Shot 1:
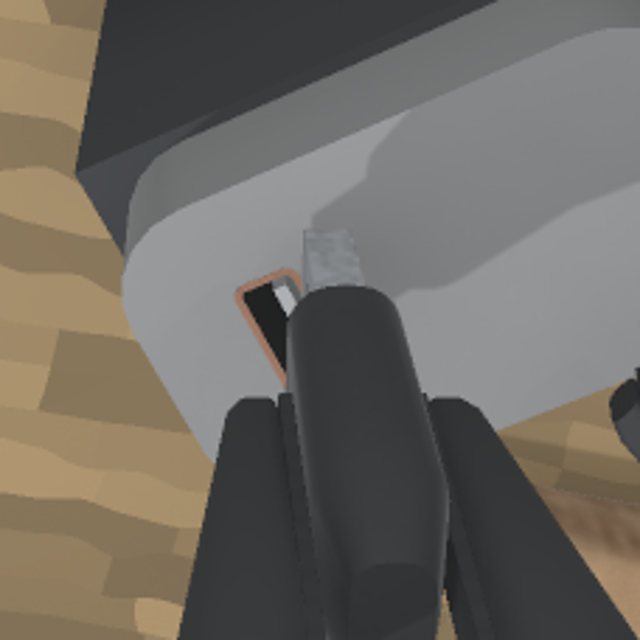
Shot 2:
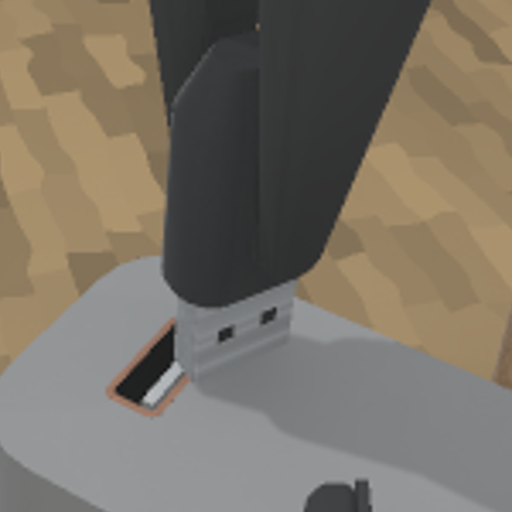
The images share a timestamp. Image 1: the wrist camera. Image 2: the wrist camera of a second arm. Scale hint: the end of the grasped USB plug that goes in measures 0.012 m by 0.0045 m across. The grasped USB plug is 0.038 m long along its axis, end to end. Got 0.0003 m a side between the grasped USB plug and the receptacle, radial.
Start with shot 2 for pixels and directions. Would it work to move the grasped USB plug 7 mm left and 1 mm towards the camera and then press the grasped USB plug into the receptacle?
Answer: Not yet. Twist the grasped USB plug 27 deg counterclockwise, as seen from its back end. Then make that move, and slide it straight in.
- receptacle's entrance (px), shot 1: (293, 335)
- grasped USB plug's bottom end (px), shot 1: (325, 283)
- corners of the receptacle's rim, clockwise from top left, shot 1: (240, 293), (289, 273), (345, 375), (297, 395)
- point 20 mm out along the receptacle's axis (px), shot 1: (309, 489)
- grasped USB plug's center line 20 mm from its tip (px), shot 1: (354, 432)
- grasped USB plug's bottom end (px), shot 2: (231, 351)
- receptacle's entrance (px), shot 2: (165, 364)
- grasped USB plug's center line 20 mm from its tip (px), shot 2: (247, 203)
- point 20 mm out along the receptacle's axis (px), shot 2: (173, 214)
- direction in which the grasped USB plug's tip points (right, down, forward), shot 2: [-0.10, 0.87, 0.49]
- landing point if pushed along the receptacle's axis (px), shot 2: (230, 358)
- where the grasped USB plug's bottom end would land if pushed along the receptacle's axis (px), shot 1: (324, 277)
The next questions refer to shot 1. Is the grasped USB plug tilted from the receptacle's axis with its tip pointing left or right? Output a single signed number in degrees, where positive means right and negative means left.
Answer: -1
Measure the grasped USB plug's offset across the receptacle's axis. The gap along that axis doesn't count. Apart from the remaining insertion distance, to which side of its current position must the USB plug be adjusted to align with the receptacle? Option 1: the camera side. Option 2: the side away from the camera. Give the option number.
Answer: 2
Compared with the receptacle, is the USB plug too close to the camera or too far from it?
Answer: Too close
